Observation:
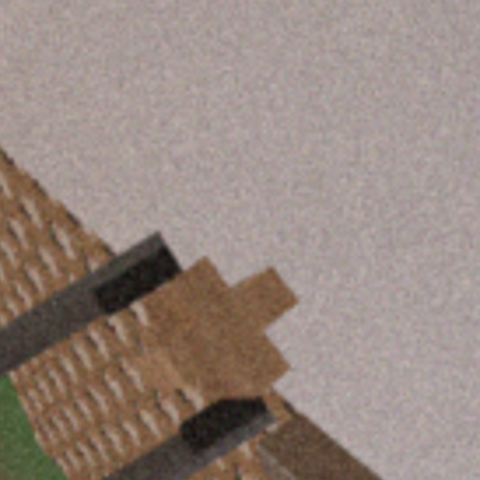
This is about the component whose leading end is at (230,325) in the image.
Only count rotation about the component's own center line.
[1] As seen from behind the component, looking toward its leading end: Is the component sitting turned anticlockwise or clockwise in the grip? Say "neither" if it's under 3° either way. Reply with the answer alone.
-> clockwise

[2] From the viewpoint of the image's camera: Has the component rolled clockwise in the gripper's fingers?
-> no
